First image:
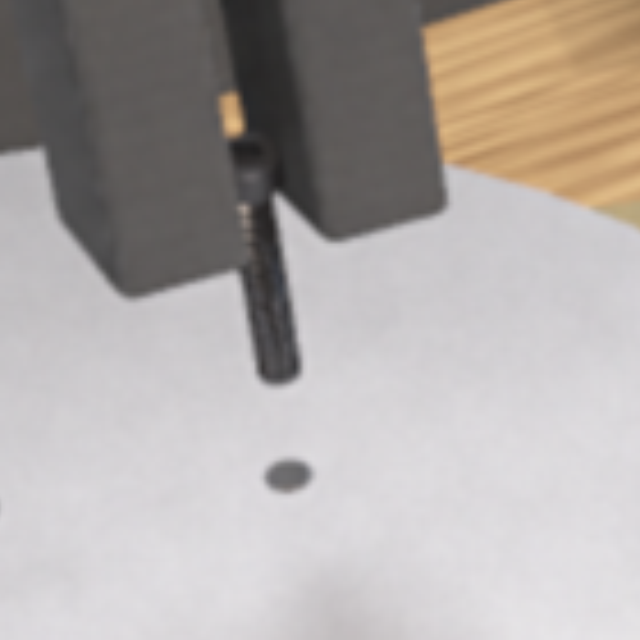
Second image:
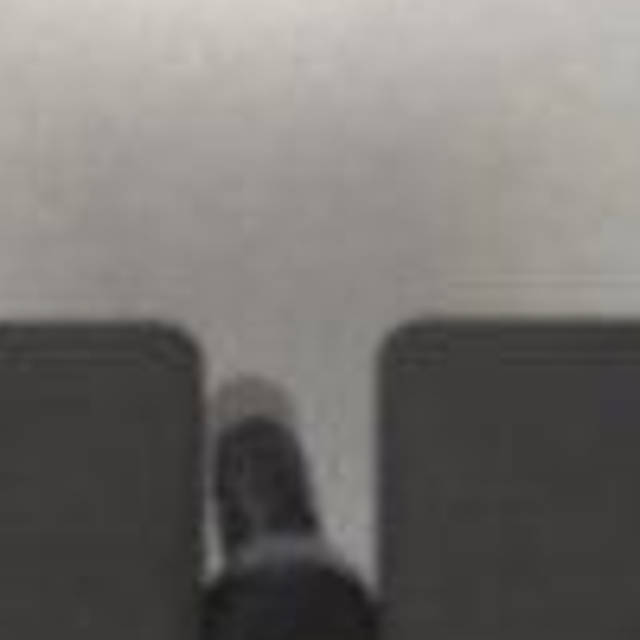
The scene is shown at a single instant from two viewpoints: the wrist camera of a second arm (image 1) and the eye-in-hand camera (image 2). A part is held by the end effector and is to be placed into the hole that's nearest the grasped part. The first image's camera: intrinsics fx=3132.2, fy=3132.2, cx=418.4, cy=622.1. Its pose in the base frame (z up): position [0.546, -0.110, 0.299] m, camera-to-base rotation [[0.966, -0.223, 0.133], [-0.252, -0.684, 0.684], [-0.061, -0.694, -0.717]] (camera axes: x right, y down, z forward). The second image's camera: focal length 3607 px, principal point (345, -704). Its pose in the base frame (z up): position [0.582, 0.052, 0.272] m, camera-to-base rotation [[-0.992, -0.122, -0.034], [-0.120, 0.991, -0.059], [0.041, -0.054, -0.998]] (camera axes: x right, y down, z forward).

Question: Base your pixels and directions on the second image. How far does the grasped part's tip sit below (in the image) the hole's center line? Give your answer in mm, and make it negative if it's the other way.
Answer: -2
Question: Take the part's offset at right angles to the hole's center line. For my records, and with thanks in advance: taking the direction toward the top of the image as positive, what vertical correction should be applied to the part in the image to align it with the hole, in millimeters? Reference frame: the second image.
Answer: -2 mm
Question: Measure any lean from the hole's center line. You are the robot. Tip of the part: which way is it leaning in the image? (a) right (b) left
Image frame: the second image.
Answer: b
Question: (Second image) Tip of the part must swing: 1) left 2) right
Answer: 2
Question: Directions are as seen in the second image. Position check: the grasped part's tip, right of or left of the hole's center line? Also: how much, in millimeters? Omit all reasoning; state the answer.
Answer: 0 mm
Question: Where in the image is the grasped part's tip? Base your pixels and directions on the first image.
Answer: (280, 372)
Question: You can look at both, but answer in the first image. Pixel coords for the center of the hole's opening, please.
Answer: (288, 476)
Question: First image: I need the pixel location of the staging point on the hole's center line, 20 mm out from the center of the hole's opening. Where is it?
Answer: (266, 303)
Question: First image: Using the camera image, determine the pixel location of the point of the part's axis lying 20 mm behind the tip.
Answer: (248, 188)
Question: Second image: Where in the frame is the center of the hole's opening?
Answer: (248, 425)
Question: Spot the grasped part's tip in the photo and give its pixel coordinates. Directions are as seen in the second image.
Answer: (256, 463)
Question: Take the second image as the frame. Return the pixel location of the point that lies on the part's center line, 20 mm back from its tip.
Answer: (286, 618)
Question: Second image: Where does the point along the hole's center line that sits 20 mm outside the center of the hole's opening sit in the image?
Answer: (255, 558)
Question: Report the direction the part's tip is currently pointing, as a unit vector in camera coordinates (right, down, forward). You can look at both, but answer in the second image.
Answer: [-0.08, 0.05, 1.00]
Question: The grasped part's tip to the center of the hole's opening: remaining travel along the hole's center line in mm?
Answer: 14 mm
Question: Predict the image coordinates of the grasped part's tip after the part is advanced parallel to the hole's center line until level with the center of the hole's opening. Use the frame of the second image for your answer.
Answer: (251, 378)
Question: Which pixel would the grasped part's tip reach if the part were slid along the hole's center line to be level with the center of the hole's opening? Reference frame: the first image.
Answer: (294, 490)
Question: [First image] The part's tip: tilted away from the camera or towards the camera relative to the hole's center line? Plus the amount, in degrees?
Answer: 0°
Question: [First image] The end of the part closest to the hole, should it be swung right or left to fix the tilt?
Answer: It should be swung left.
